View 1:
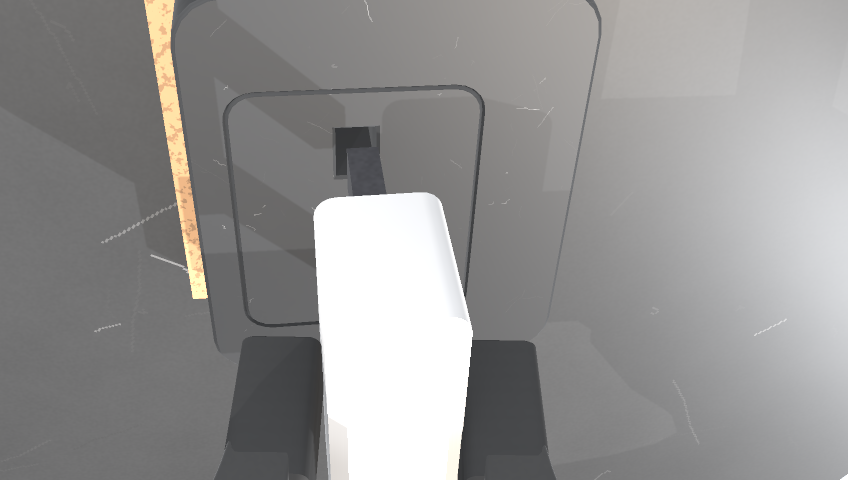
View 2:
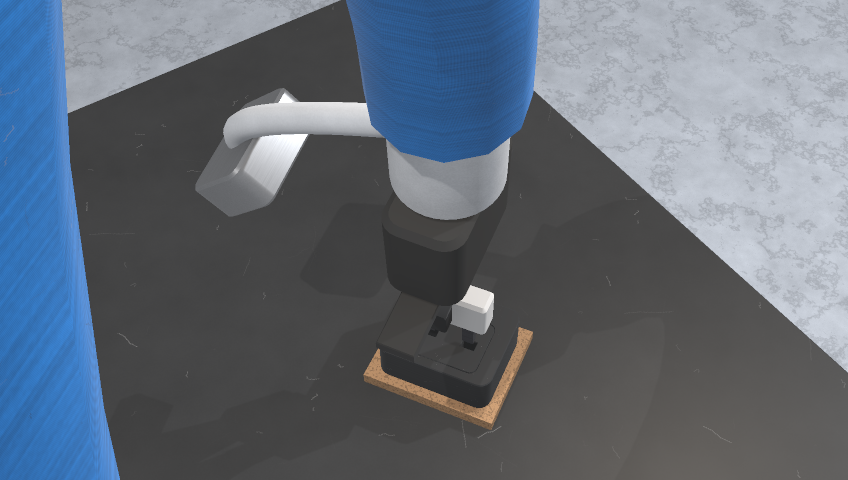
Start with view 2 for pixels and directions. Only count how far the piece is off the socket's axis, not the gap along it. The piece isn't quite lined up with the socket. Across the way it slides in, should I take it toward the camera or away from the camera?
toward
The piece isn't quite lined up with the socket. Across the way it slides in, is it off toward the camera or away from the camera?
away
